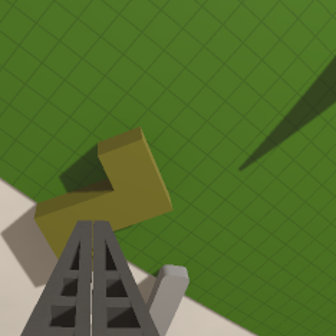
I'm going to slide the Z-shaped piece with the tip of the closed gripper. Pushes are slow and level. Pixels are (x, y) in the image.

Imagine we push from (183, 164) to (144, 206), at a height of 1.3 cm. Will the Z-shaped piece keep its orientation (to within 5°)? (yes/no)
no
